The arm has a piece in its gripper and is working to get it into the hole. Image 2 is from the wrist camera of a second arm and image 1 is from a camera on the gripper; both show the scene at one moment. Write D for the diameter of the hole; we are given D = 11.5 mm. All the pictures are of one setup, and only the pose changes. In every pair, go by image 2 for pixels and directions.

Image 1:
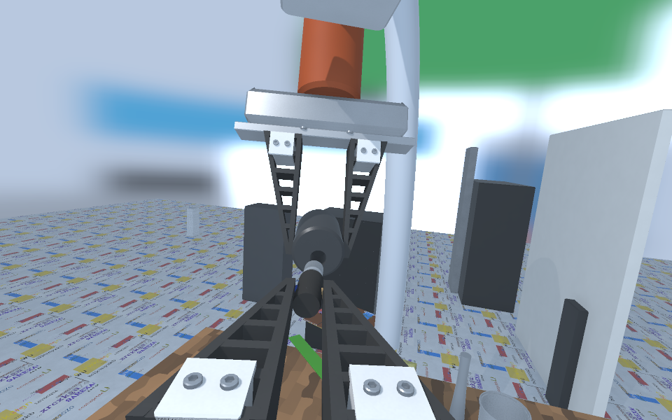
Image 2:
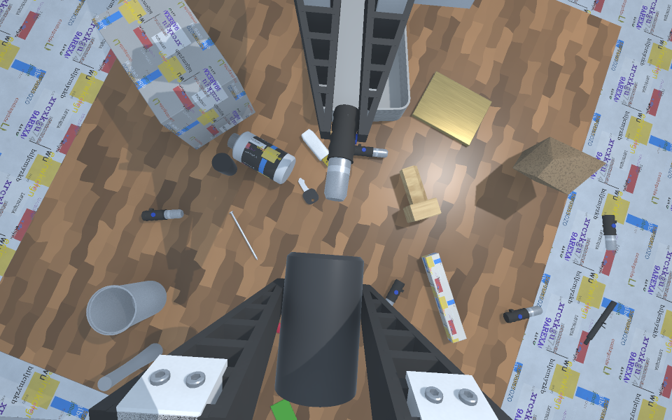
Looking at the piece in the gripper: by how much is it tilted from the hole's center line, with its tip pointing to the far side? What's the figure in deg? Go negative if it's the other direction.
1
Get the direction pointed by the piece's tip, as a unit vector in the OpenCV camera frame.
[-0.14, 0.98, -0.13]

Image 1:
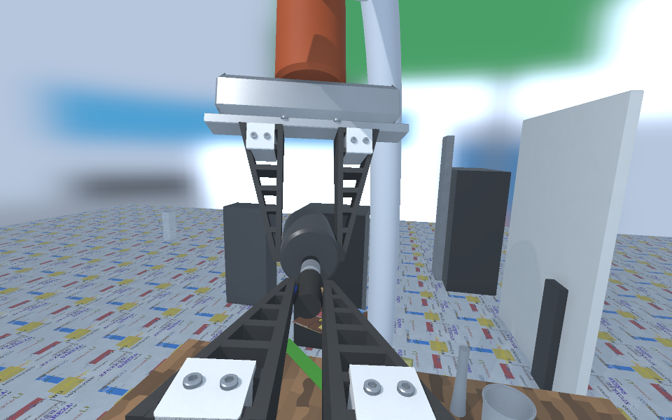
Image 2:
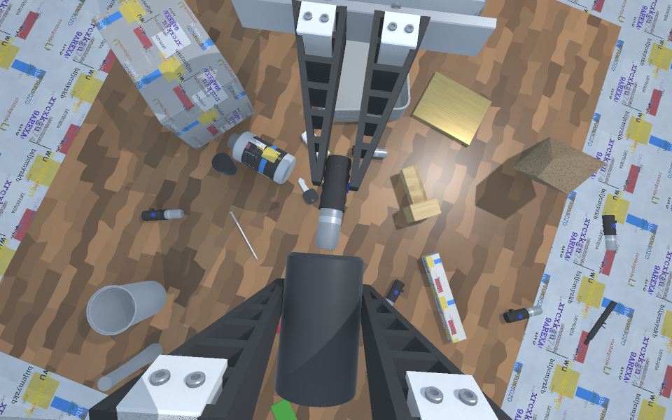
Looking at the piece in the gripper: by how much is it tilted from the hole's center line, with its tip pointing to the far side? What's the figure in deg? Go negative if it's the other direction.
0
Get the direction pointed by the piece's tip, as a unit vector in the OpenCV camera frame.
[-0.15, 0.98, -0.14]

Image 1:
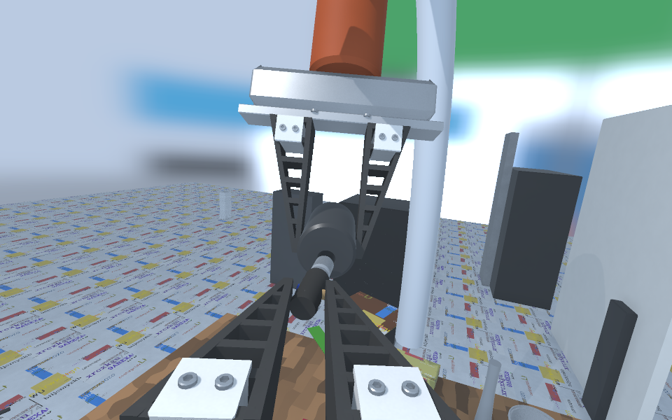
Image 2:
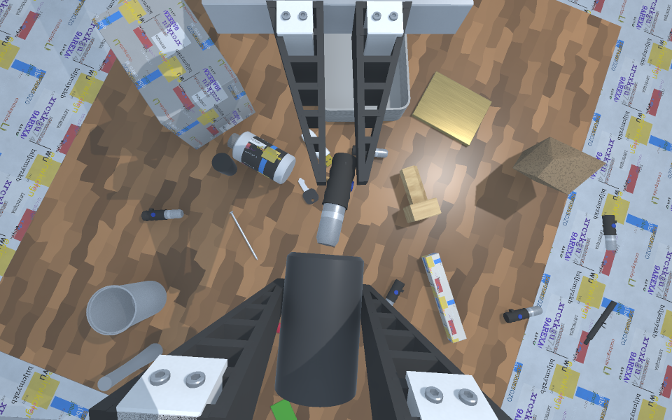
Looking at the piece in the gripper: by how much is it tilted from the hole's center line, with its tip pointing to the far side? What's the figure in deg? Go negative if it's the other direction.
-4
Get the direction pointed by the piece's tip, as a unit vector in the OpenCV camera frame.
[-0.21, 0.95, -0.21]

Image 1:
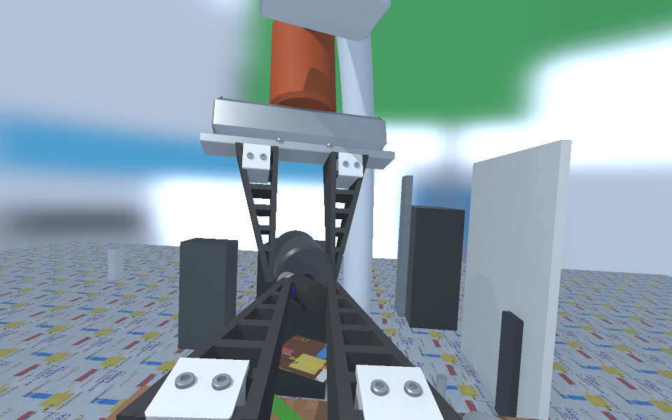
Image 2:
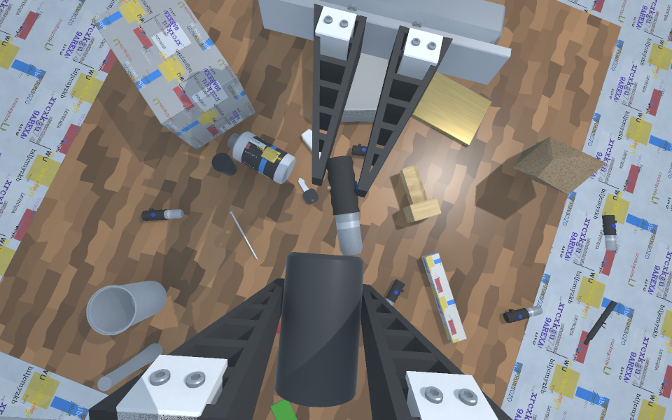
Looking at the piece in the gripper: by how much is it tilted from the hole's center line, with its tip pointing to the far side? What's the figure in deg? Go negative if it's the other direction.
9
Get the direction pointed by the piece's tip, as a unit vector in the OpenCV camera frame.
[0.14, 0.99, 0.01]

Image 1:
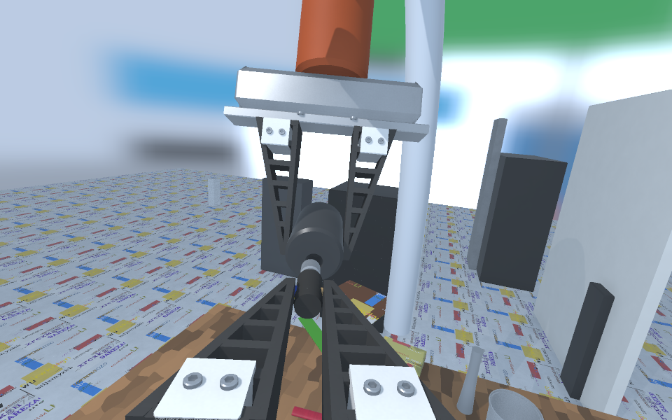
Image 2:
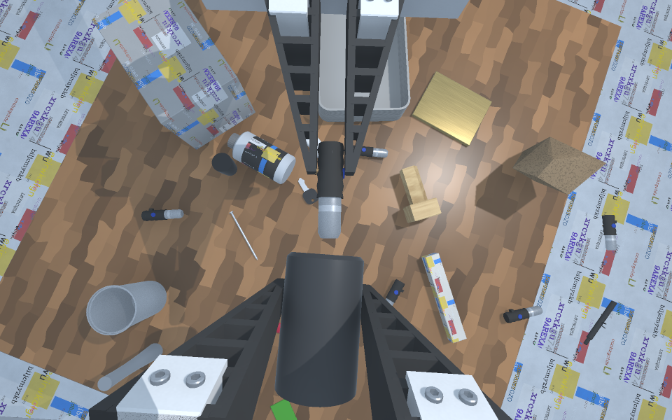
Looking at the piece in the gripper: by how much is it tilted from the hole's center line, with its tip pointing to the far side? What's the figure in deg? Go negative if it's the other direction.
5
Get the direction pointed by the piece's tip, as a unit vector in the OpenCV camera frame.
[-0.02, 1.00, -0.05]
